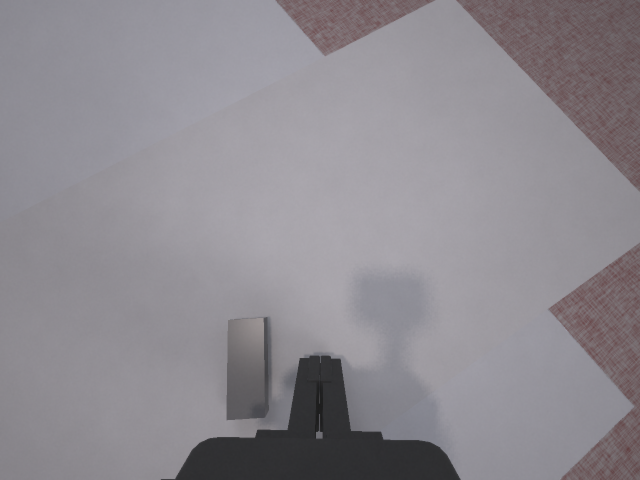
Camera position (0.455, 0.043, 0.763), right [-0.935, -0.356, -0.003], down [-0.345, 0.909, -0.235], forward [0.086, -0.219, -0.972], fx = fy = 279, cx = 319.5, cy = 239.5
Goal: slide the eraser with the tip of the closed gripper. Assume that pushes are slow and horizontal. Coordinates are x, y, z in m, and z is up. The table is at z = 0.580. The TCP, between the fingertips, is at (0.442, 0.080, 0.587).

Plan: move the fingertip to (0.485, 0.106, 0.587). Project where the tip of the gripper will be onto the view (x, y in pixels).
(233, 393)

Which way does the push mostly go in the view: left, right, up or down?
left

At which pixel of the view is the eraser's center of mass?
(248, 364)

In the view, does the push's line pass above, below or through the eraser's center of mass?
Below it

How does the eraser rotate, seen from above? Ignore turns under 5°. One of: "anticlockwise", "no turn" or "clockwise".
clockwise

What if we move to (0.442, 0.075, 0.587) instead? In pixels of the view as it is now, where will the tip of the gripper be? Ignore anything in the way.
(323, 367)
